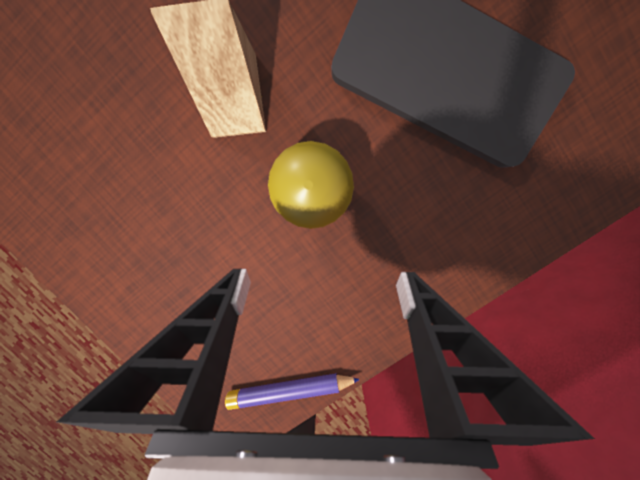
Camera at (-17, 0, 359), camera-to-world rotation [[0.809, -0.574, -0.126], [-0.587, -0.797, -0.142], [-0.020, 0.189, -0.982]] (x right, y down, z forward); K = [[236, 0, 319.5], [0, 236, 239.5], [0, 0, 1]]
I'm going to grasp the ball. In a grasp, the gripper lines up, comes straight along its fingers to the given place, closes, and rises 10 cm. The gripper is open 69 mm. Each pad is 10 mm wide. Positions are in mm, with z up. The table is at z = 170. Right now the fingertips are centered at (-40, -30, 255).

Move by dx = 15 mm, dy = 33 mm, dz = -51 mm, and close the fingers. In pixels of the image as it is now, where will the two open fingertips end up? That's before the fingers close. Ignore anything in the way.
(259, 197) and (365, 198)

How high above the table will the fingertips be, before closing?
34 mm

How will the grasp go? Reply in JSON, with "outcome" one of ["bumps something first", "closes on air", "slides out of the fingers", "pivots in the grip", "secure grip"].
{"outcome": "secure grip"}
